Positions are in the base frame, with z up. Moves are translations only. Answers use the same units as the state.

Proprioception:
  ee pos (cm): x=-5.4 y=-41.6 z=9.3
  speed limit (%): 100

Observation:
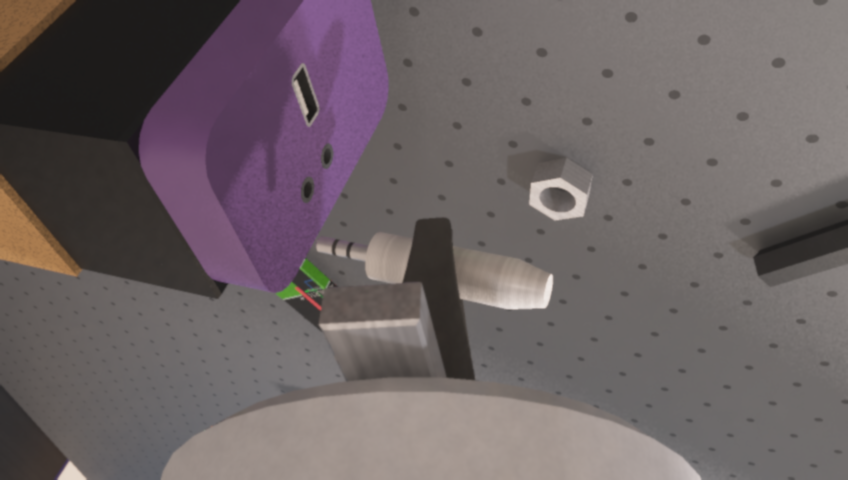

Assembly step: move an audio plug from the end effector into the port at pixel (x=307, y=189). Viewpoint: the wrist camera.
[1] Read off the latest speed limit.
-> 100%
